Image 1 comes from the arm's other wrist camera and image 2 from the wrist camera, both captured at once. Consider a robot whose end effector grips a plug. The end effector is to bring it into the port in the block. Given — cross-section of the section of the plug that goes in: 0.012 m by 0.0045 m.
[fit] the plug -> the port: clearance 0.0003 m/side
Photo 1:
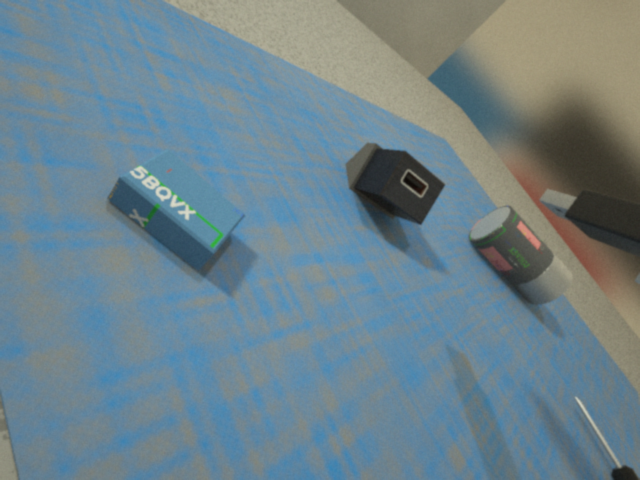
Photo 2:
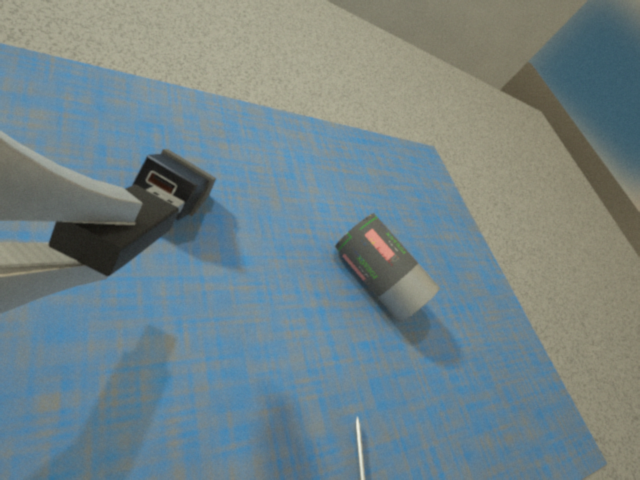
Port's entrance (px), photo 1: x=414, y=183
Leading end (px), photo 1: x=552, y=202
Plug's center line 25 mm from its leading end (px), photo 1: x=629, y=228
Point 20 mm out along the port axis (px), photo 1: x=447, y=190
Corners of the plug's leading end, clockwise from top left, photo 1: x=546, y=188, x=565, y=205, x=557, y=216, x=538, y=200
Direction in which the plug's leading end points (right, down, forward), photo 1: [-0.31, -0.36, 0.88]
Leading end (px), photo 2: x=167, y=198
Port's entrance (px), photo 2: x=161, y=183
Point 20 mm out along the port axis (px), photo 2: x=144, y=188
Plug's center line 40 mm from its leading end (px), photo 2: x=104, y=235
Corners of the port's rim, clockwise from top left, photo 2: x=151, y=171, x=175, y=185, x=170, y=194, x=147, y=180
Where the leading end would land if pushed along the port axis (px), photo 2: x=201, y=184
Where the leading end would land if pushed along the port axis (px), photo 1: x=450, y=183

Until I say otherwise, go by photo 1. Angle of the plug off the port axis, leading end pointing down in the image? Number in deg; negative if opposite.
-7

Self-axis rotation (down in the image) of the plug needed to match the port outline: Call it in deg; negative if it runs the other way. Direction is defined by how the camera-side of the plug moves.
-2

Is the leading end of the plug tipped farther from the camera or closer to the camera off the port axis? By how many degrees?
Farther, 4°

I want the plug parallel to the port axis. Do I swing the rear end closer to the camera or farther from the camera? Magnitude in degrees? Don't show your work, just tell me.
Farther, 4°

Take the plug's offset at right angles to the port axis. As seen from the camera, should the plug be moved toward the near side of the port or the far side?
near

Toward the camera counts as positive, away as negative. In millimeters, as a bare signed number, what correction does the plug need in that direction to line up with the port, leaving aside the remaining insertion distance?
19.0

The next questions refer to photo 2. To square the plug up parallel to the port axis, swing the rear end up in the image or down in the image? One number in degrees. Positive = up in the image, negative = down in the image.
4
